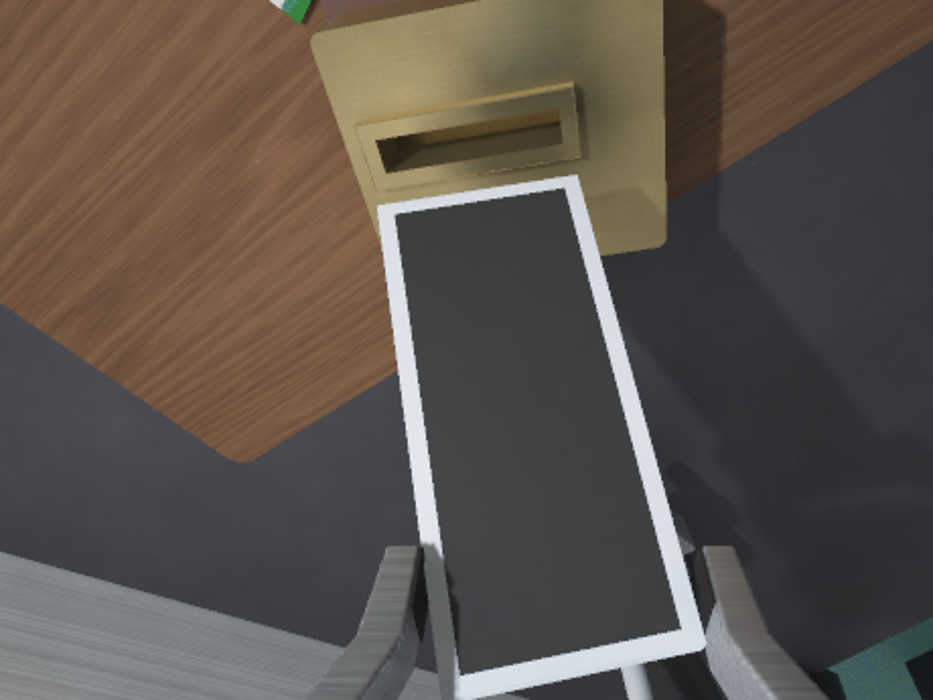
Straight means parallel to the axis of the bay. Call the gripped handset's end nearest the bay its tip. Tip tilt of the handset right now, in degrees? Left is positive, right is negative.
+18°

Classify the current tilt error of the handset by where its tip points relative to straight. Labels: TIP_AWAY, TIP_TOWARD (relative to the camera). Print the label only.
TIP_TOWARD

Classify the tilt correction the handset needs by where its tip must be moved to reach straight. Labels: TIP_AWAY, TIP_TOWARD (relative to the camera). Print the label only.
TIP_AWAY

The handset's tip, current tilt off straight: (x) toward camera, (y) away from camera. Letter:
x

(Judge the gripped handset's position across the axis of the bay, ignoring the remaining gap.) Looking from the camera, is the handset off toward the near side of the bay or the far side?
Far side

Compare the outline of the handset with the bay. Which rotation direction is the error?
Clockwise

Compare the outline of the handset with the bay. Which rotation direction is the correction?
Counterclockwise

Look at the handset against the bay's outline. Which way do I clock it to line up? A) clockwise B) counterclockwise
B

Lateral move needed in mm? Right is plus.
-6.2 mm

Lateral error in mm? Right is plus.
6.2 mm
